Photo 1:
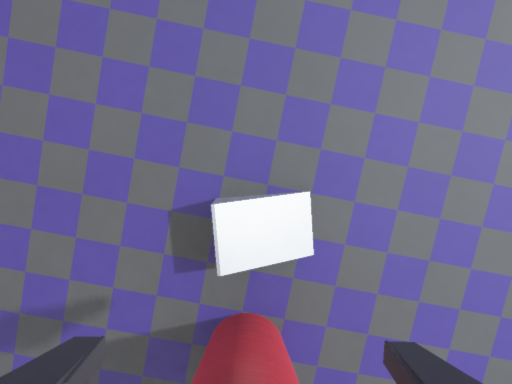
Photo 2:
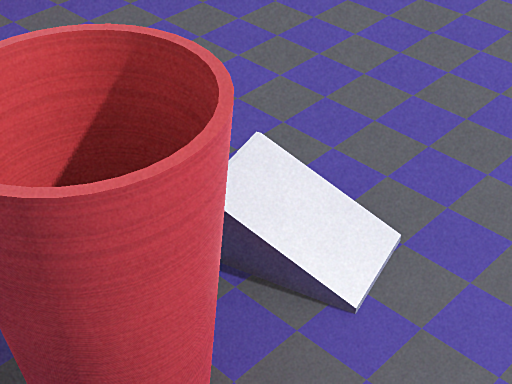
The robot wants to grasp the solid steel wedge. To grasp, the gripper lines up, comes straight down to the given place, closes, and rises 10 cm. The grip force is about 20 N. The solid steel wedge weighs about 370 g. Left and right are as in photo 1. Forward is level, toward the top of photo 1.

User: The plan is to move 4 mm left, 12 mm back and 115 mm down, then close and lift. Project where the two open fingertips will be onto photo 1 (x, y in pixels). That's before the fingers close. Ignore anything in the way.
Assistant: (177, 264) and (307, 267)

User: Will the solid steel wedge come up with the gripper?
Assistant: No.
